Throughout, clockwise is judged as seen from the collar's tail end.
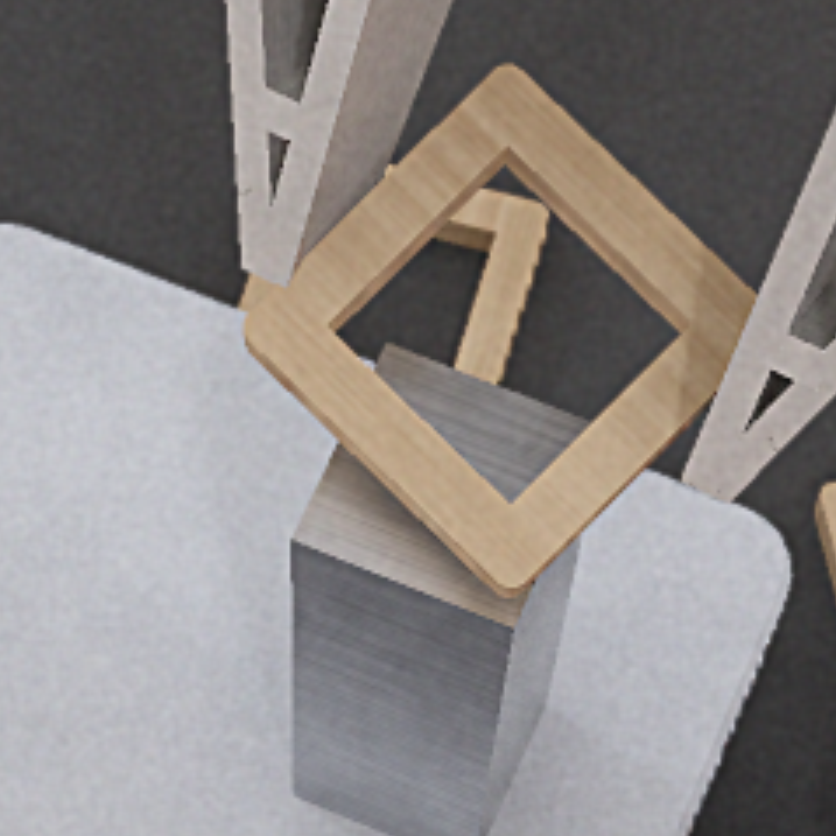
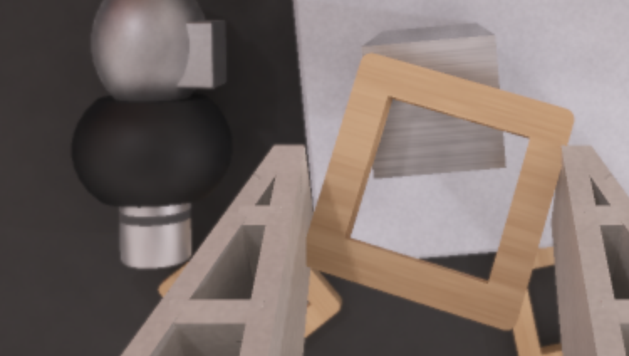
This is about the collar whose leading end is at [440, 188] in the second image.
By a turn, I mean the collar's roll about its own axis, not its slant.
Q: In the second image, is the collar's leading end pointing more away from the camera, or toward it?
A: Away
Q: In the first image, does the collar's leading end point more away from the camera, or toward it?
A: Away
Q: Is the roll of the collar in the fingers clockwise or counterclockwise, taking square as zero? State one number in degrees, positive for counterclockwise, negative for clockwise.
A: -17
